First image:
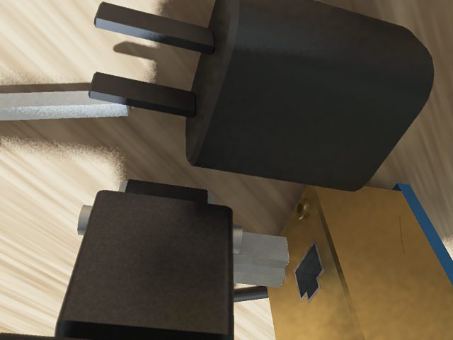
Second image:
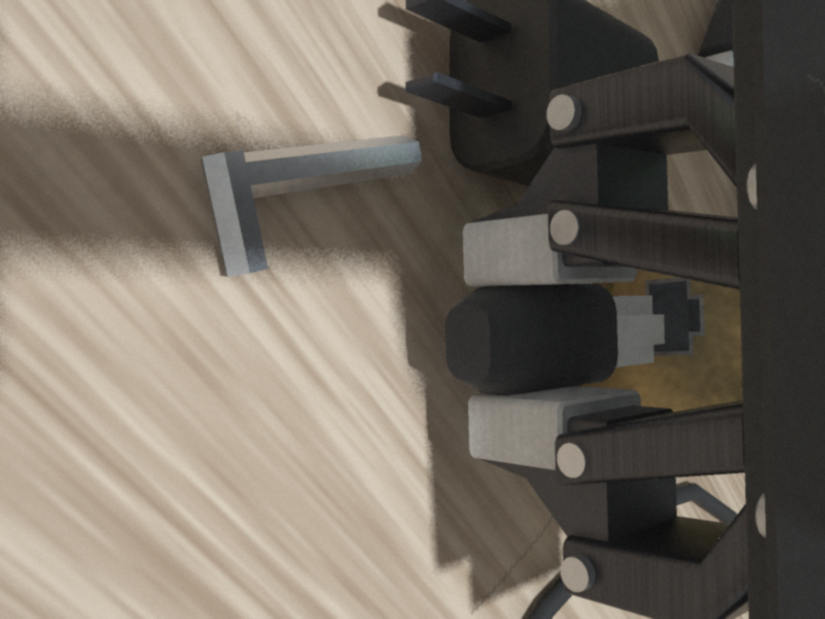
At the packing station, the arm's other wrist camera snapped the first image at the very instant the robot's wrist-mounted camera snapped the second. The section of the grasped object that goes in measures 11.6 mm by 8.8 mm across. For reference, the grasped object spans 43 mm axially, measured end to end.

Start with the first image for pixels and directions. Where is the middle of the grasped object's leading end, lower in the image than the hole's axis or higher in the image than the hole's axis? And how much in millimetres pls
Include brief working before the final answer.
Tip at [281, 262], hole at [307, 271]
Gap along the axis ≈ 5.4 mm
Pushed straight in, it lands at [301, 263]
Its miss has a component of 6.5 px up in the image
Scale that way ≈ 4.24 px/mm
Offset = 6.5 / 4.24 = 1.5 mm
So: 1.5 mm higher
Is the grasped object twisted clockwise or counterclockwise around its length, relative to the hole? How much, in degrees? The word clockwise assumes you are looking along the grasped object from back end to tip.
3 deg clockwise
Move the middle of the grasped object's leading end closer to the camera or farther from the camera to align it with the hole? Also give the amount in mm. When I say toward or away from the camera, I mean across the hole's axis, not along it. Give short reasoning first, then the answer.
The first image: tip at [281, 262], hole at [307, 271]
The second image: tip at [637, 328], hole at [668, 316]
Let g be the gap along the axis, d the offset away from the first image's camera, and s the offset downward in the first image
s ≈ -1.5 mm
In the first image it looks 6.4 mm out along the axis: 0.9 g + 0.44 d = 6.4
In the second image it looks 2.4 mm across the axis (down is positive): 0.87 d + 0.49 s = 2.4
Solving: g = 5.3 mm, d = 3.6 mm
So: 3.6 mm closer
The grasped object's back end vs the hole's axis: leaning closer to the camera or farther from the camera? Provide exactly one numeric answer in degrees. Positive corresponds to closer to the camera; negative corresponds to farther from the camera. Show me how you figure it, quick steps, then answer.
Tip at [281, 262]
10 mm back along its center line: [241, 257]
If it were straight, that would be at [242, 258]
The difference has a component of 1.1 px farther from the camera
At about 1.21 px/mm, that's 1.1 / 1.21 = 0.9 mm
Its back end leans asin(0.9 / 10) = 5° that way, so its tip points closer to the camera
So: -5
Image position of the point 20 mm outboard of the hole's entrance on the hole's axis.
[226, 264]
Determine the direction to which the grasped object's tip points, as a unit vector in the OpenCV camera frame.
[0.98, 0.14, 0.14]
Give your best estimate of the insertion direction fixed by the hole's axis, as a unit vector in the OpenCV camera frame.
[0.96, 0.13, 0.23]
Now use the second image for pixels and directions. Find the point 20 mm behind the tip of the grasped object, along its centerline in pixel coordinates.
[567, 334]
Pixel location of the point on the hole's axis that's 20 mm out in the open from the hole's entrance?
[609, 313]
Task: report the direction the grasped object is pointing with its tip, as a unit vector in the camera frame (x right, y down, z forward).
[0.74, -0.03, 0.67]
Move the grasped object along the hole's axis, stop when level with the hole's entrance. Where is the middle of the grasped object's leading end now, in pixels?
[652, 329]
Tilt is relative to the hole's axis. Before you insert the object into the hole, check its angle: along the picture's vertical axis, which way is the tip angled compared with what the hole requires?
Up
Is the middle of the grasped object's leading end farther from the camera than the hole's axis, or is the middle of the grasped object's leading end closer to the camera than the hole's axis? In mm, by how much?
3.1 mm farther
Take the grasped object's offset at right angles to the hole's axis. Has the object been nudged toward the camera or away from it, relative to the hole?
Away from it
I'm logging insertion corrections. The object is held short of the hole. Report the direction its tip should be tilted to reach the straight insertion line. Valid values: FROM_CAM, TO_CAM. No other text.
FROM_CAM
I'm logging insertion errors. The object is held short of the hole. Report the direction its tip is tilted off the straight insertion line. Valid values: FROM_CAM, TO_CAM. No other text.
TO_CAM
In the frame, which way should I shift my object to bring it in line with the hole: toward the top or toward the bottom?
top
